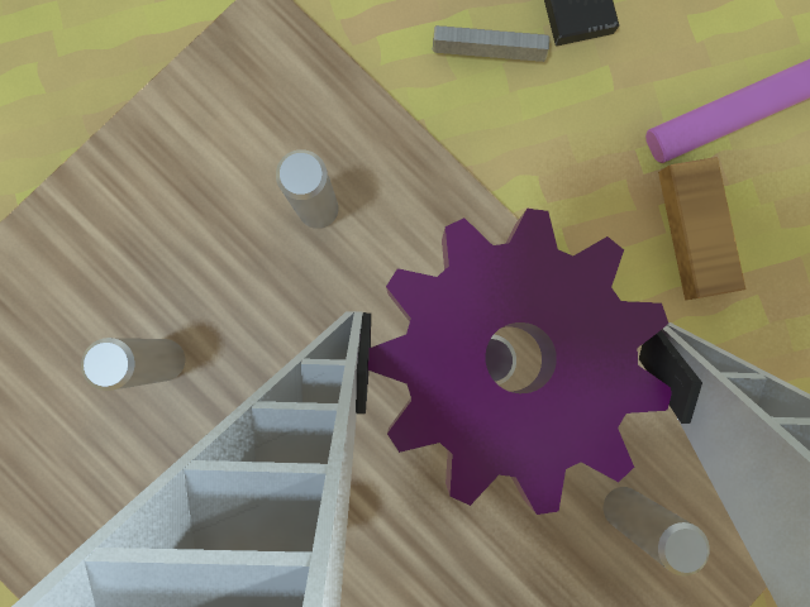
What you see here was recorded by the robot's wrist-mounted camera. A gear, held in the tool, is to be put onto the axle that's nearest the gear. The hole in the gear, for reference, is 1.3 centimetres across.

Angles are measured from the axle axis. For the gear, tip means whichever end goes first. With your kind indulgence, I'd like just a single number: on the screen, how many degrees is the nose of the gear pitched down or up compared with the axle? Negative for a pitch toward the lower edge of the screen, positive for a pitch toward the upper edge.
-2°

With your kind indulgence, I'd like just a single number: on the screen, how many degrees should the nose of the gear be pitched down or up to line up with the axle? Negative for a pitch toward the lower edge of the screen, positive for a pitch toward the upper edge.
+2°

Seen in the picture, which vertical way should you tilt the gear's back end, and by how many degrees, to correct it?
Down, 2°

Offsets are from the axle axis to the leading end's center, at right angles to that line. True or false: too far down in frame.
False

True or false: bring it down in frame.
True

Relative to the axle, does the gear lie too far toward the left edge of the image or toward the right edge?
It lies too far toward the left edge.

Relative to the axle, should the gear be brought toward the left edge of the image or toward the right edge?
It should be brought toward the right edge.

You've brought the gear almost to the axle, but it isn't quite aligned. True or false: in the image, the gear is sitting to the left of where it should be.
True
